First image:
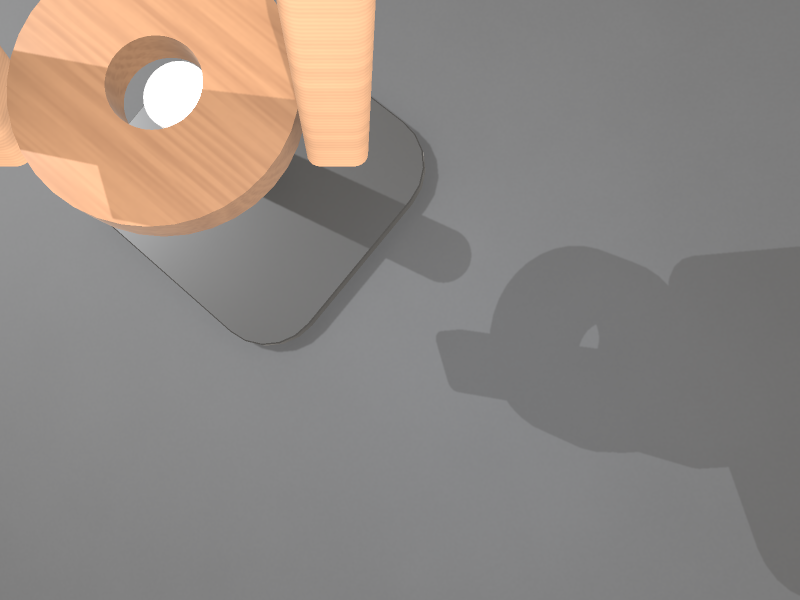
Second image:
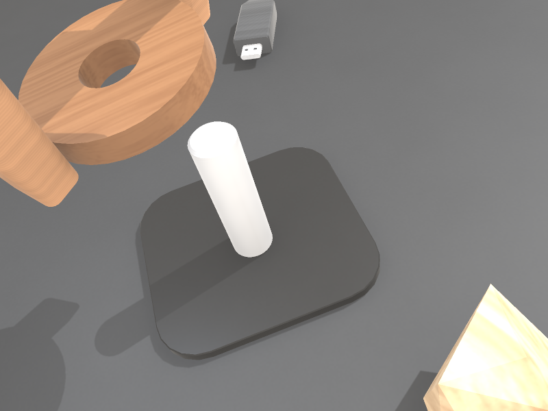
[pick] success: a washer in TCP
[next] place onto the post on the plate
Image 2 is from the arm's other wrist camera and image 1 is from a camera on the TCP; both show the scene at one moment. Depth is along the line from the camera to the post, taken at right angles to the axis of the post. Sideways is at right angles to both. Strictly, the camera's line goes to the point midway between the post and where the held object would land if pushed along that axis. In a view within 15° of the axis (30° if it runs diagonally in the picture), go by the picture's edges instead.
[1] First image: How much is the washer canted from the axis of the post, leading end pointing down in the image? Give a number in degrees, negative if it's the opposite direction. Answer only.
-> 5

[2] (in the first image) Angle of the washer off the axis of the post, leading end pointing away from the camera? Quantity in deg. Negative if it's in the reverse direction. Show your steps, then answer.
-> If it were straight, the washer would be seen about 33° from end-on
It's seen about 28° from end-on
Its rear end leans 33 - 28 = 5° closer to the camera, so its leading end points farther from the camera
So: 5

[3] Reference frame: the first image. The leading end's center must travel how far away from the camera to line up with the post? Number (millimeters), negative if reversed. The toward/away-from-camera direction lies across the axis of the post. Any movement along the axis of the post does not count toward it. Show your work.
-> The first image: leading end at (169, 101), post at (174, 92)
The second image: leading end at (126, 87), post at (211, 136)
Let g be the gap along the axis, d the offset away from the first image's camera, and s the offset downward in the first image
s ≈ 1.4 mm
In the first image it looks -0.3 mm out along the axis: 0.54 g + 0.84 d - 0.01 s = -0.3
In the second image it looks 14.8 mm out along the axis: 0.77 g - 0.03 d + 0.64 s = 14.8
Solving: g = 17.6 mm, d = -11.7 mm
So: 11.7

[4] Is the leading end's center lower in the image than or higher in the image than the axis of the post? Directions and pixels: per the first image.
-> Lower
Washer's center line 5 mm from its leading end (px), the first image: (157, 86)
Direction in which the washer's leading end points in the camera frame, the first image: [0.00, 0.11, 0.99]
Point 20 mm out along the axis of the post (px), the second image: (180, 60)
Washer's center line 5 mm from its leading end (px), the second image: (112, 68)
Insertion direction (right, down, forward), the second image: [0.19, 0.62, 0.76]
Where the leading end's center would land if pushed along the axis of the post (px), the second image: (159, 150)
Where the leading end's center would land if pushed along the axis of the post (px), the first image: (219, 143)
